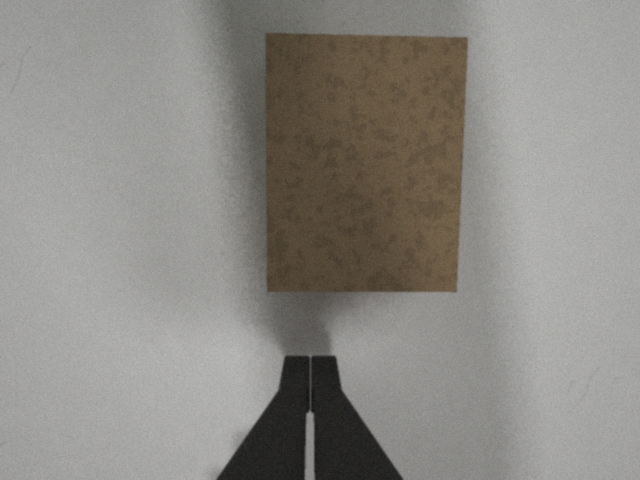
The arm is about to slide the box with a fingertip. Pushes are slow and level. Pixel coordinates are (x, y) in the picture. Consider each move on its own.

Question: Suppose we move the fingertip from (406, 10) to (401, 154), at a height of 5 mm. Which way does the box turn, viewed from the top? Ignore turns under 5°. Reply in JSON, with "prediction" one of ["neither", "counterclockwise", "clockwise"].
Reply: {"prediction": "clockwise"}

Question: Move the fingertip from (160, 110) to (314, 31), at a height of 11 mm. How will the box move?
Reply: It slides, and turns clockwise by about 25° (seen from above).

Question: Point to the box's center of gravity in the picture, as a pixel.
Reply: (359, 171)
